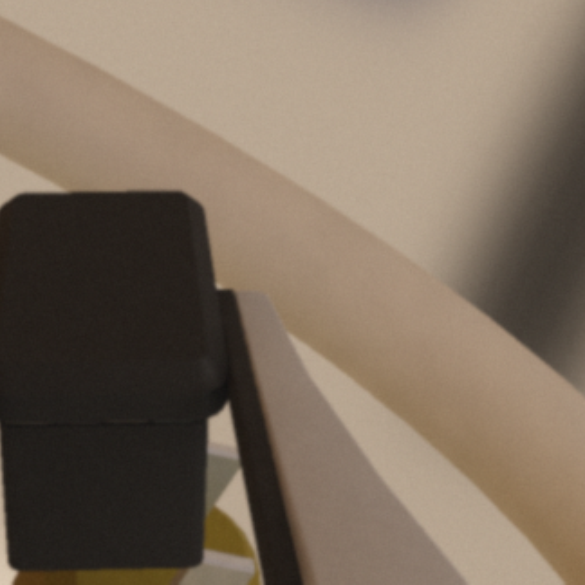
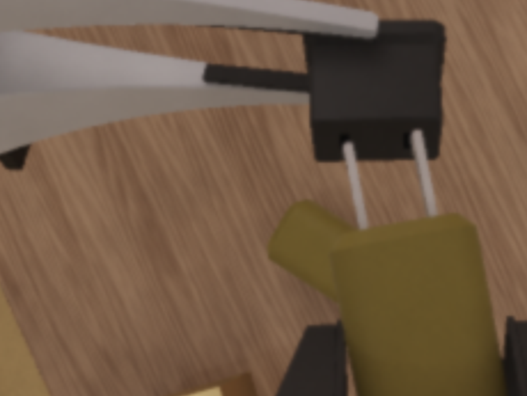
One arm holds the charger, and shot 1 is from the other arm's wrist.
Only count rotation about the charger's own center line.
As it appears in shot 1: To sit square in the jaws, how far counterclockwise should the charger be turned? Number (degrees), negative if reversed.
-2

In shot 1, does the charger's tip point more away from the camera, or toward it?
Toward
